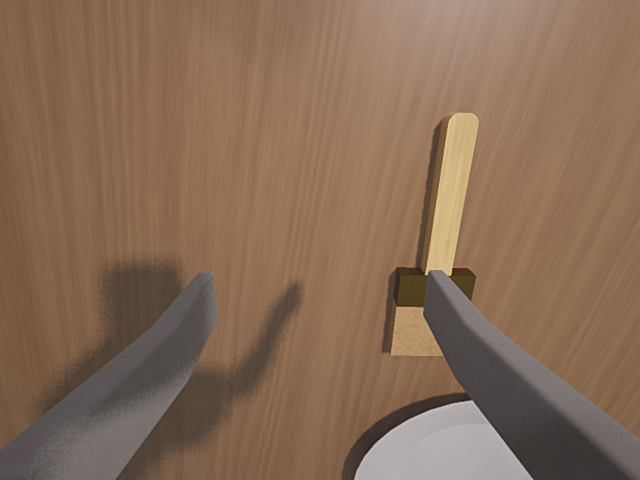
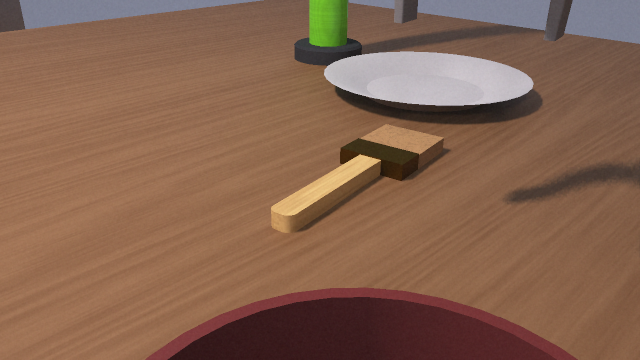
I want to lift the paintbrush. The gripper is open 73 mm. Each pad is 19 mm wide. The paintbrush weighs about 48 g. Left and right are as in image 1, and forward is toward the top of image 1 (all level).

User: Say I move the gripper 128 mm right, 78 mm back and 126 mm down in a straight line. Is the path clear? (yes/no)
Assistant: no
